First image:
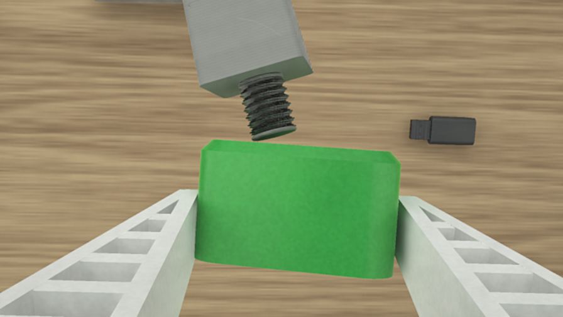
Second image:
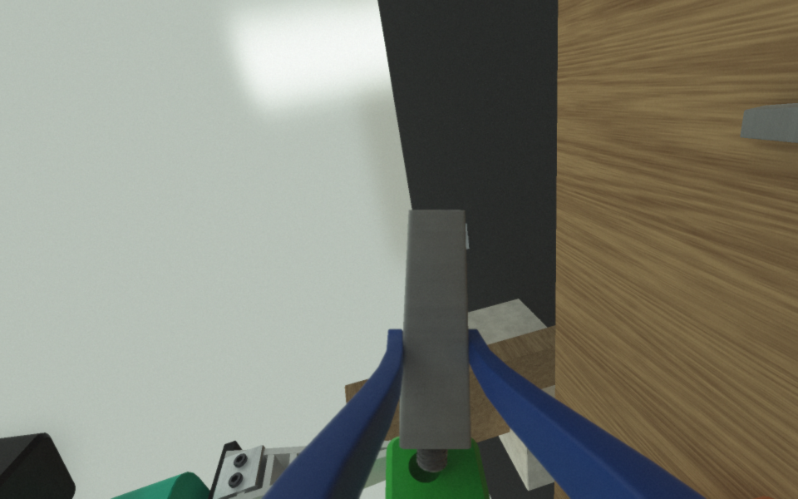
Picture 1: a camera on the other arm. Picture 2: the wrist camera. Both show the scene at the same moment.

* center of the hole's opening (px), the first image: x=273, y=143
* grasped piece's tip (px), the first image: x=274, y=135
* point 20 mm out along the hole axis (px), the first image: x=280, y=43
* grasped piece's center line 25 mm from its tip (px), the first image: x=244, y=19
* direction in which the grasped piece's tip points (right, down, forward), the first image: [0.25, 0.97, -0.06]
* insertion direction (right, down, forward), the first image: [-0.07, 1.00, 0.03]
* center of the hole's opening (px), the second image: x=424, y=466
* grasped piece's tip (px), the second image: x=432, y=461
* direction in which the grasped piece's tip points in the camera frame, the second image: [0.00, 0.99, 0.12]
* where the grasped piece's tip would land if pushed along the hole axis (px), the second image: x=432, y=465
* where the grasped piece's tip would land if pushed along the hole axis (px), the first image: x=274, y=143
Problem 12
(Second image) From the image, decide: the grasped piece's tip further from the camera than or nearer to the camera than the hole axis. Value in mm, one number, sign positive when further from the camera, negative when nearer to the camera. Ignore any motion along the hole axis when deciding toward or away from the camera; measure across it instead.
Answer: 0
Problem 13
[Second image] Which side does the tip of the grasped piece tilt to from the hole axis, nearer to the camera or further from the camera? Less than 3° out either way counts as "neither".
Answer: nearer
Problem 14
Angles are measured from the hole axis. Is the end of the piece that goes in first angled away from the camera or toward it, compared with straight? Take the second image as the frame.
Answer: toward
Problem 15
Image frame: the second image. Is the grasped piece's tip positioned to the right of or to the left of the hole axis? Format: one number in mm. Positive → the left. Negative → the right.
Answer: -2
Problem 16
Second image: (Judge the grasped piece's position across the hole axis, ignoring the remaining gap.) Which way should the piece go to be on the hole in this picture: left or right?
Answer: left
